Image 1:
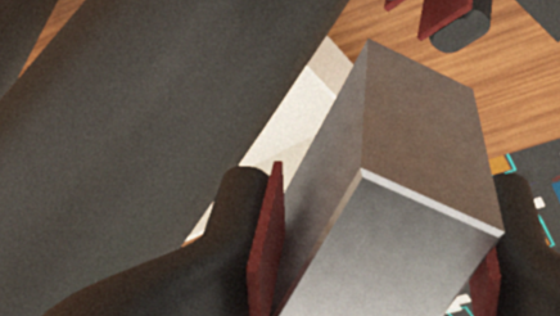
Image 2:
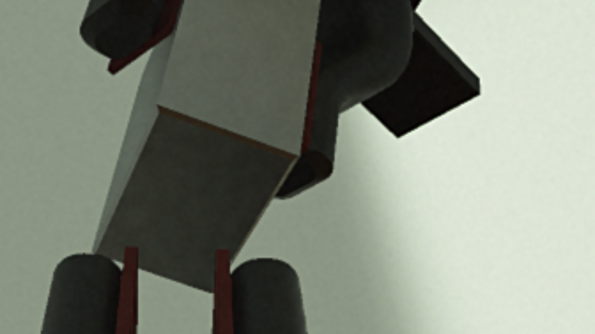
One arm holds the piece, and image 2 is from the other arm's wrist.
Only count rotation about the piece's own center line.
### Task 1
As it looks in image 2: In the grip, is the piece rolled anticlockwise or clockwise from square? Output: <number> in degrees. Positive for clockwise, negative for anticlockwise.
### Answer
-26.0
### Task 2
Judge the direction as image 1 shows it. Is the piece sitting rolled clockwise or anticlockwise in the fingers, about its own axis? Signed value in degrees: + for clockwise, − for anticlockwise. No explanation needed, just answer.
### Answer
26.0
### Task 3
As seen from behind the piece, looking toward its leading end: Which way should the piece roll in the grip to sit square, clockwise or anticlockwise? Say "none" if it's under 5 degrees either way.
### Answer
anticlockwise
